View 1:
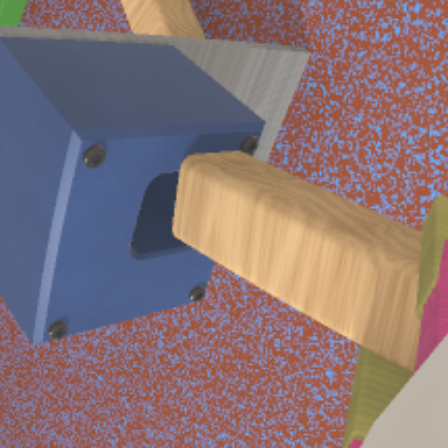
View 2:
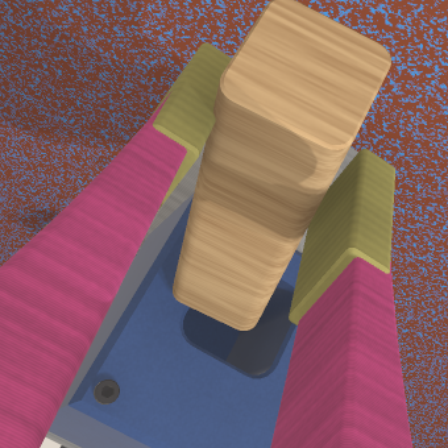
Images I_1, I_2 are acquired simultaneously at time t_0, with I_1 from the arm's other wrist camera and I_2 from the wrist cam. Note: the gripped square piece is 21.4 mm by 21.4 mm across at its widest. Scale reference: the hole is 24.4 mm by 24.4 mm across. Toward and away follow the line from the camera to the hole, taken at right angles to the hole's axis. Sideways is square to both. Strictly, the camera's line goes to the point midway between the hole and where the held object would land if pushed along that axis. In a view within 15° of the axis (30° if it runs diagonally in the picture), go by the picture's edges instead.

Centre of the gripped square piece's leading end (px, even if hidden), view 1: (208, 193)
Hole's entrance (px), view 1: (178, 213)
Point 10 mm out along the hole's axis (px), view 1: (201, 236)
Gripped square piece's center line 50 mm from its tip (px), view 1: (362, 272)
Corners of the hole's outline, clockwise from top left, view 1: (152, 176), (228, 168), (201, 245), (129, 259)
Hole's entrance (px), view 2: (245, 311)
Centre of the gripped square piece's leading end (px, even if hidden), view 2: (229, 277)
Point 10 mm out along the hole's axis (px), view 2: (260, 304)
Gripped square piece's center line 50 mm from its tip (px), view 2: (262, 192)
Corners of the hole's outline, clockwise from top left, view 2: (225, 244), (307, 293), (265, 381), (176, 332)
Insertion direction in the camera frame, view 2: [-0.52, 0.35, 0.78]
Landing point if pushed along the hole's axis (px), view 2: (224, 280)
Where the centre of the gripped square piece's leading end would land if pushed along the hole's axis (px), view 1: (199, 185)
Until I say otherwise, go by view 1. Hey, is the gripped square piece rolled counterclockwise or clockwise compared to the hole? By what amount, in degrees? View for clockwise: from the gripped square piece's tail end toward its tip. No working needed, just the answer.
0°
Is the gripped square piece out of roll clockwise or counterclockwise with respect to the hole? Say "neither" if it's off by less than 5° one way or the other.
neither
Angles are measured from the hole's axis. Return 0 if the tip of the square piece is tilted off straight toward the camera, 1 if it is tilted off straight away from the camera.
1
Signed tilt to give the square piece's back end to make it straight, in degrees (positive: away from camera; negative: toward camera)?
+9°
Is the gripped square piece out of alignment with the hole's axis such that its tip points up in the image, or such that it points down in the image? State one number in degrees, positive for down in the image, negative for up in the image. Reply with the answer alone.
+11
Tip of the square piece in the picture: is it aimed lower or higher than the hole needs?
lower
